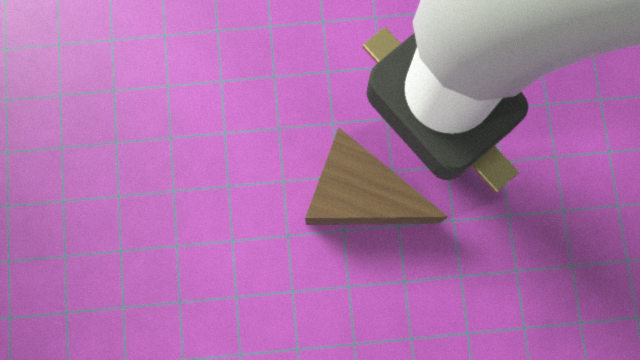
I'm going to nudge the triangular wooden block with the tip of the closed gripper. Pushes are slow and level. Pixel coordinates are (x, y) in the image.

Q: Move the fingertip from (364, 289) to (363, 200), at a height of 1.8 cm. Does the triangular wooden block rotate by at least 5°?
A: No
